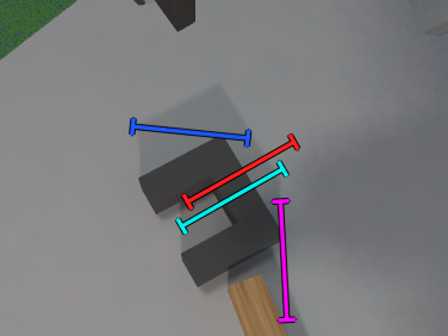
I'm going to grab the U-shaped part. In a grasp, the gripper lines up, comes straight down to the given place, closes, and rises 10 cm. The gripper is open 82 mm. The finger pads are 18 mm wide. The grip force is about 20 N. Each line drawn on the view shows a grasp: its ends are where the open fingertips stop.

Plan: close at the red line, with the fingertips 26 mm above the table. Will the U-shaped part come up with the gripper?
No.
